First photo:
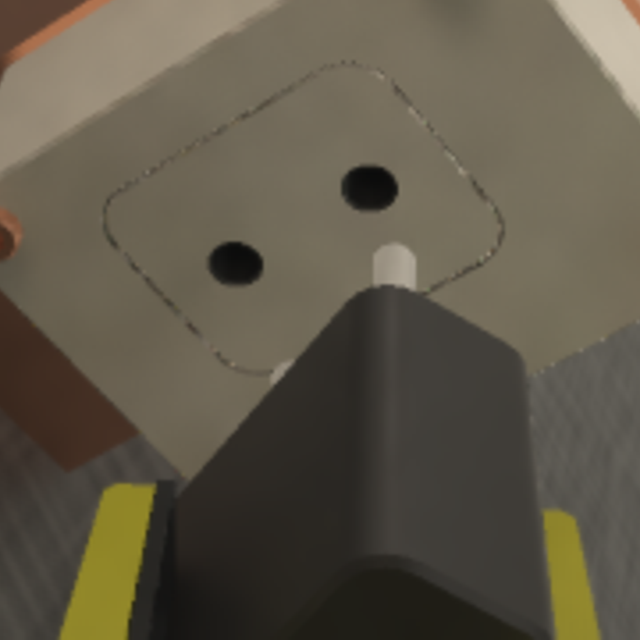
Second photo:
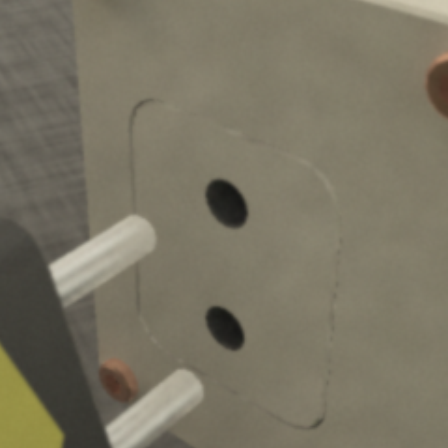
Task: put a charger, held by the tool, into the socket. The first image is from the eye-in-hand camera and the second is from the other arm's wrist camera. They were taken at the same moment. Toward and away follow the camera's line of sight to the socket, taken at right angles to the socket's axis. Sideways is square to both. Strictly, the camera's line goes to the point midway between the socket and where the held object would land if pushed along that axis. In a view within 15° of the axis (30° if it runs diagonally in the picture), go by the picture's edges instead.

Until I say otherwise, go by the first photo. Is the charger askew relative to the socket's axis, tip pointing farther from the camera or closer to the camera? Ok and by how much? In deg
0 degrees
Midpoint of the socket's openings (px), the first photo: [301, 227]
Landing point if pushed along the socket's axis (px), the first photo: [346, 230]

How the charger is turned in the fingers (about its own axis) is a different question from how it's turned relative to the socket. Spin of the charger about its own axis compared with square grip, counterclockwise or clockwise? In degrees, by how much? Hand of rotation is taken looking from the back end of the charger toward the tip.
Clockwise, 32 degrees
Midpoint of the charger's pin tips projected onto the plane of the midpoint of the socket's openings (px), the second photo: [247, 252]
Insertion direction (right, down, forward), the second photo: [0.65, -0.39, 0.66]
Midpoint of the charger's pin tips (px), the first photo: [342, 316]
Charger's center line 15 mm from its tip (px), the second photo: [67, 382]
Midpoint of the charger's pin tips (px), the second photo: [168, 309]
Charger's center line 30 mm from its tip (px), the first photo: [330, 561]
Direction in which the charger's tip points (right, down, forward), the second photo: [0.65, -0.39, 0.66]
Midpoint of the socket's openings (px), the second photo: [225, 268]
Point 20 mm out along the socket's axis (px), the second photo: [109, 352]

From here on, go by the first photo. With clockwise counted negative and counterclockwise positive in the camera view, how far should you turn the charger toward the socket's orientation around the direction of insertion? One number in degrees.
-20°

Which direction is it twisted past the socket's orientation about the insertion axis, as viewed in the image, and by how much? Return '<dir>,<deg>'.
counterclockwise,20

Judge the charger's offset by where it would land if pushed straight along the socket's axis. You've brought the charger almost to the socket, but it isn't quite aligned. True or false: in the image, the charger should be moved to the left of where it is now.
True

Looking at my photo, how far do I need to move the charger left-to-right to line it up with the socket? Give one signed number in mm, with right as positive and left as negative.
-5.2 mm

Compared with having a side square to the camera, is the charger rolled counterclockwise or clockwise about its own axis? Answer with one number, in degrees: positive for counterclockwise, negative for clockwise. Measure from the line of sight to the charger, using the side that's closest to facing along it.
-32
